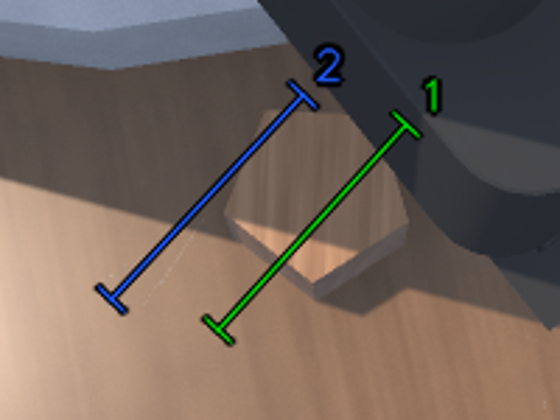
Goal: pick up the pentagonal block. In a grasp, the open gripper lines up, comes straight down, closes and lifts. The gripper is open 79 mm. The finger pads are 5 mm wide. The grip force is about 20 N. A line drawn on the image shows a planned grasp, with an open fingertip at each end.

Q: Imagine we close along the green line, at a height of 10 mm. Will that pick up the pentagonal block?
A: Yes
